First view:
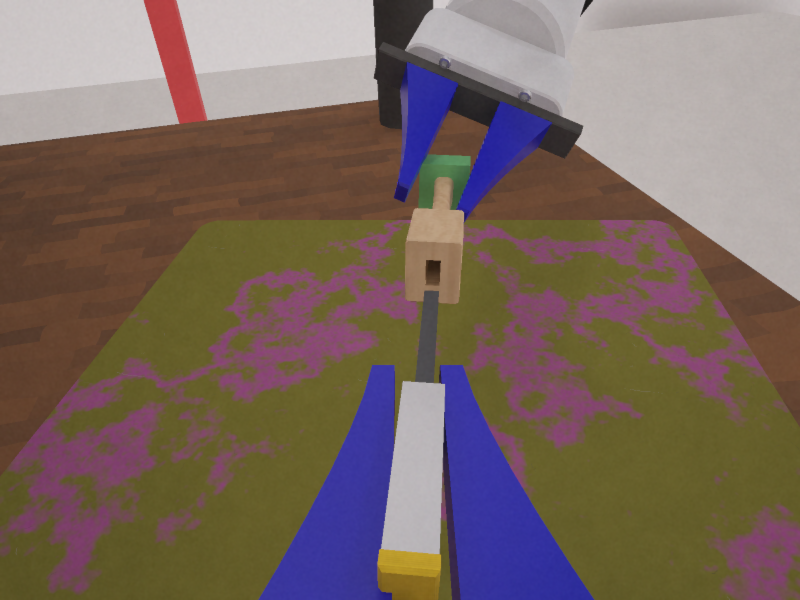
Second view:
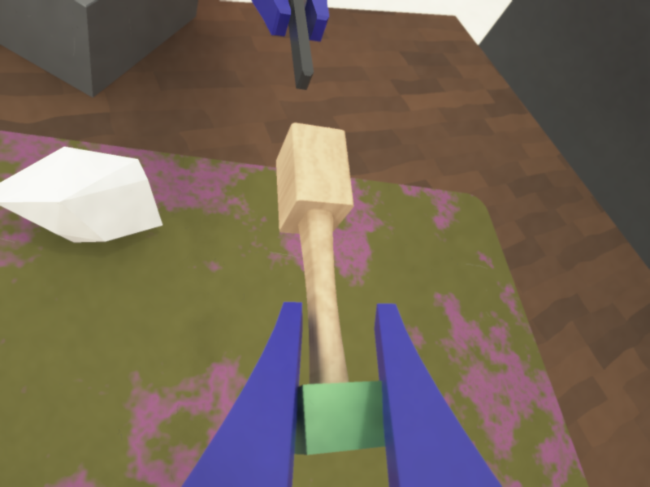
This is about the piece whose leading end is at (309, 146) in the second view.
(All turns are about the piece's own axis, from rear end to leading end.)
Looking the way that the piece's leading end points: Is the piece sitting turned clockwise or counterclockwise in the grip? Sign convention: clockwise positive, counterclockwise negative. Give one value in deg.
19

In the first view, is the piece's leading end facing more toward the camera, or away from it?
Toward

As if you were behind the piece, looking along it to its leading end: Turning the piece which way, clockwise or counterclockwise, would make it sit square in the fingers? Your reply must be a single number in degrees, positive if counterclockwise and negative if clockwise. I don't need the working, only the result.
19
